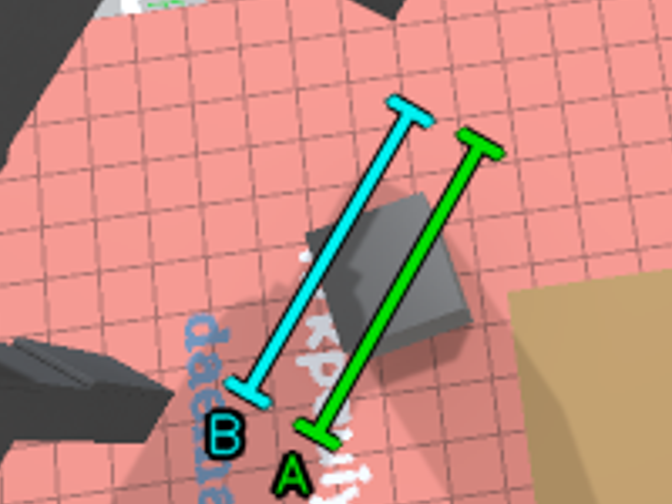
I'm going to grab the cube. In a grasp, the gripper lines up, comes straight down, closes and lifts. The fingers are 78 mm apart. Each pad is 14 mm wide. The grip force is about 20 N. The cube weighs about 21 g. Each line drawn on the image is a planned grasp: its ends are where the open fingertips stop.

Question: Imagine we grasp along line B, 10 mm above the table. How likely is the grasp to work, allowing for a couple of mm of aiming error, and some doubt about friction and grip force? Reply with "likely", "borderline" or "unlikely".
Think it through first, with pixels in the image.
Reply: Open fingertips: (247, 392) and (410, 111)
Way in: clear.
The fingers overlap it by 18 mm from their tips.
They meet a corner or a slope.
That's too steep for friction to hold.
Answer: unlikely
